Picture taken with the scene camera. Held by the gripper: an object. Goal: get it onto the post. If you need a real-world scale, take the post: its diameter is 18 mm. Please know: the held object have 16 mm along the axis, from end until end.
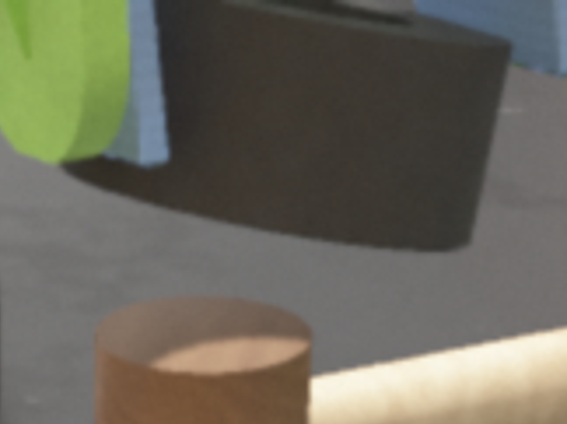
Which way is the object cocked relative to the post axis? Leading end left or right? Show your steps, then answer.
Leading end at [263, 204]
10 mm back along its center line: [287, 82]
If it were straight, that would be at [266, 85]
The difference has a component of 21.5 px right
At about 12.34 px/mm, that's 21.5 / 12.34 = 1.7 mm
Its back end leans asin(1.7 / 10) = 10° that way, so its leading end points left
Final answer: Left

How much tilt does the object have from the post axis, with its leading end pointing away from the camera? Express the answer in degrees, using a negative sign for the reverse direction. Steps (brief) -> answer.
If it were straight, the object would be seen about 71° from end-on
It's seen about 83° from end-on
Its back end leans 83 - 71 = 12° farther from the camera, so its leading end points closer to the camera
Final answer: -12

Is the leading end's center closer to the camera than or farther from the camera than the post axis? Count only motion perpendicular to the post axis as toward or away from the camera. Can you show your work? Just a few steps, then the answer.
Leading end at [263, 204], post at [203, 333]
Gap along the axis ≈ 10.4 mm
Pushed straight on, it lands at [260, 323]
Its miss has a component of 10.4 px farther from the camera
Scale that way ≈ 4.24 px/mm
Offset = 10.4 / 4.24 = 2.5 mm
Final answer: Farther
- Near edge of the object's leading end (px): [272, 233]
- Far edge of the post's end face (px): [205, 295]
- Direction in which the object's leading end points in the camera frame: [-0.18, 0.94, 0.28]
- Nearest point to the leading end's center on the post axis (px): [205, 213]
